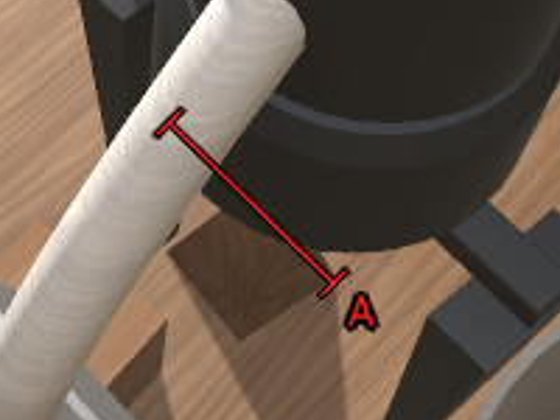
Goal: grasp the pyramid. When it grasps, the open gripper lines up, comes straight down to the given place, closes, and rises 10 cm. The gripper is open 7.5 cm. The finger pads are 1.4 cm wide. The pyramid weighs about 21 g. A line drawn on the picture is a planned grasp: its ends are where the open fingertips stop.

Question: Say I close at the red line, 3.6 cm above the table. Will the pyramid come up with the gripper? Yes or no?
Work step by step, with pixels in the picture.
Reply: Open fingertips: (169, 122) and (333, 283)
Way in: clear.
The fingers overlap it by 1.9 cm from their tips.
Width at the pads: 1.7 cm
Once gripped, the pads press on it about 15° from head-on.
Weight: about 21 g
Center of mass: (255, 243), 0.0 cm horizontally from the middle of where it's gripped
The pads can hold that.
Answer: Yes
